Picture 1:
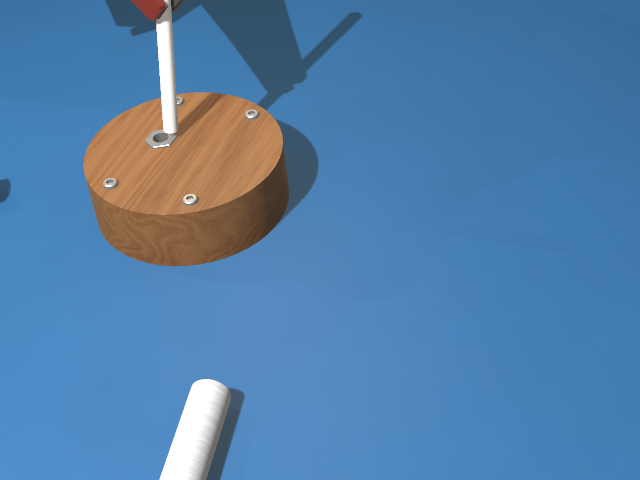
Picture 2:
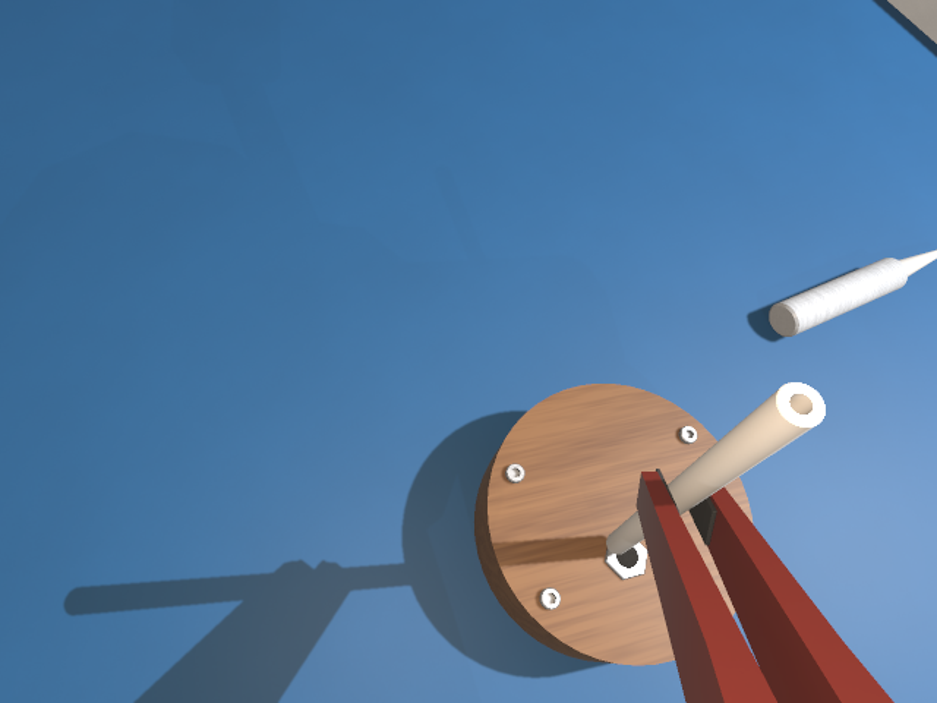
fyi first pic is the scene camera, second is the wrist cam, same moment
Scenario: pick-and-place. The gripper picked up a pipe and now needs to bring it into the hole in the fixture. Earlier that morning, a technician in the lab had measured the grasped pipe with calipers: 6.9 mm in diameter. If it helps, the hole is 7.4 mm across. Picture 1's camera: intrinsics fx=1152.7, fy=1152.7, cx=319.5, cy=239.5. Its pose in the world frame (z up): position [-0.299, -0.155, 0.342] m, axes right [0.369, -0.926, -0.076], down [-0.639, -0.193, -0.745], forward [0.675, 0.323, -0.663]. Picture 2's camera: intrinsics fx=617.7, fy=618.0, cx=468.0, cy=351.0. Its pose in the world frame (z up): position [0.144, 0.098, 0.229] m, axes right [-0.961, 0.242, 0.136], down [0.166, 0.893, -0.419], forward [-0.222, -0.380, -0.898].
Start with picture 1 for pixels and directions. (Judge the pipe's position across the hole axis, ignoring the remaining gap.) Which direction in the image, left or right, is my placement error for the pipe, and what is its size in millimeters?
Right, 5 mm

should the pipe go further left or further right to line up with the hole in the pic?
further left

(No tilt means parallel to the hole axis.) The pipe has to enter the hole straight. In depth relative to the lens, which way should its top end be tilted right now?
Toward the lens

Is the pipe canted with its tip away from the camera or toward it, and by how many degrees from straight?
Tip toward the camera, 4°

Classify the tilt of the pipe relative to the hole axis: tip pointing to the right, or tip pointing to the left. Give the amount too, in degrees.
left, 7°

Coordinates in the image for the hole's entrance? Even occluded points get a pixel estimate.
x=160, y=137

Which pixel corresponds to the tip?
x=170, y=129

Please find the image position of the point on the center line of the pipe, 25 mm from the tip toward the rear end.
x=167, y=81

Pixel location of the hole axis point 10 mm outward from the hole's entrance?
x=156, y=119

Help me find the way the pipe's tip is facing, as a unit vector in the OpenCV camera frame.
[-0.02, 0.81, 0.59]

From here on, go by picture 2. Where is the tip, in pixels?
x=617, y=543

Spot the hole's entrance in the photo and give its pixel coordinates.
x=627, y=555

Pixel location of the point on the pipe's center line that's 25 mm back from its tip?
x=636, y=528

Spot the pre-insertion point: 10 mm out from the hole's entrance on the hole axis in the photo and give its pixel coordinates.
x=639, y=551

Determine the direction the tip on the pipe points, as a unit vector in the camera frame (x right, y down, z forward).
[0.00, 0.44, 0.90]

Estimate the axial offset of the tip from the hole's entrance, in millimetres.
3 mm

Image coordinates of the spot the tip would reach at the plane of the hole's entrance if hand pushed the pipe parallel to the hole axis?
x=613, y=544

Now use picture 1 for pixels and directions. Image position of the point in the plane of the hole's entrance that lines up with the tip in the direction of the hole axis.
x=172, y=135
